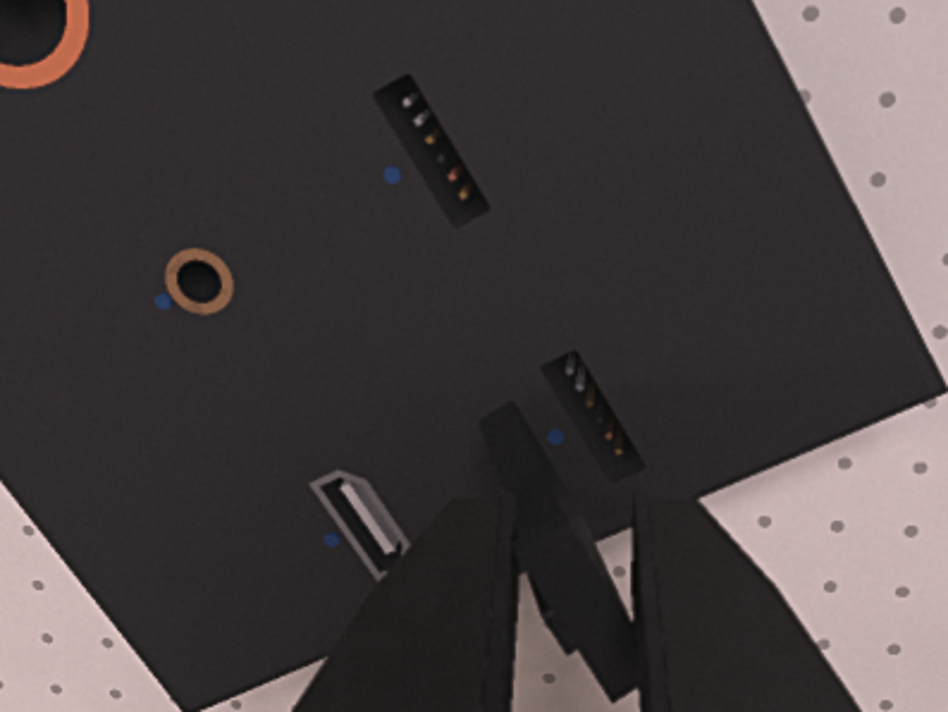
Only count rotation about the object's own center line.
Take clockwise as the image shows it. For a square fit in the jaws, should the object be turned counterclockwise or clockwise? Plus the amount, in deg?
28° clockwise
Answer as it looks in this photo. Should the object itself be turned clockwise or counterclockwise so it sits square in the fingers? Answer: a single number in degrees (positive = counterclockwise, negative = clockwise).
-28
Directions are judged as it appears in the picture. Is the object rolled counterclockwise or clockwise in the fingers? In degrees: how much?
28° counterclockwise
